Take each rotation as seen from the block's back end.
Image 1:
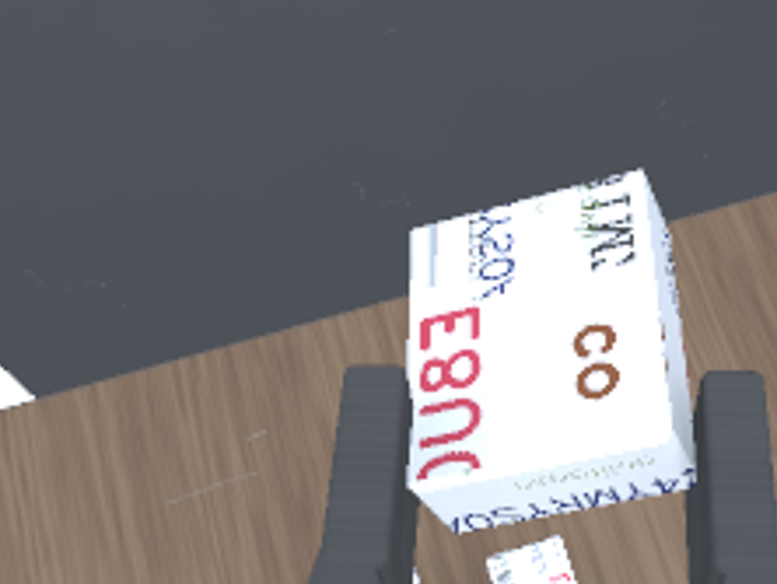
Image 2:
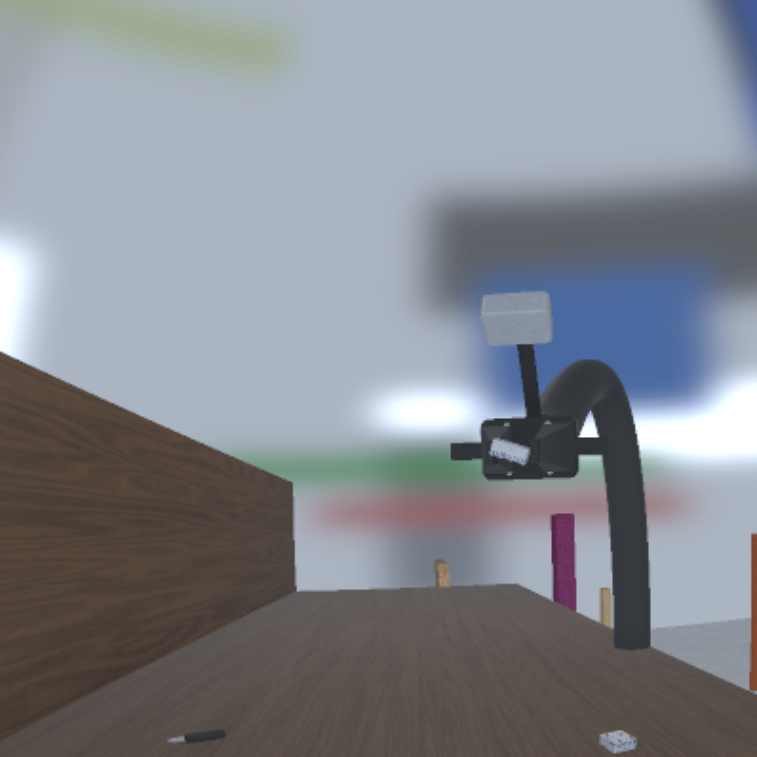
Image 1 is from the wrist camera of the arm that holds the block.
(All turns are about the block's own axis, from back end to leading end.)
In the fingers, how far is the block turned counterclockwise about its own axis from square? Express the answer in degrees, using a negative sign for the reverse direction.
19.5
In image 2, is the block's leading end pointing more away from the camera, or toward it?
toward
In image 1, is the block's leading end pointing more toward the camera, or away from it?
away
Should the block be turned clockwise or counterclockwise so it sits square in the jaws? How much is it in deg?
clockwise, 19.5 degrees
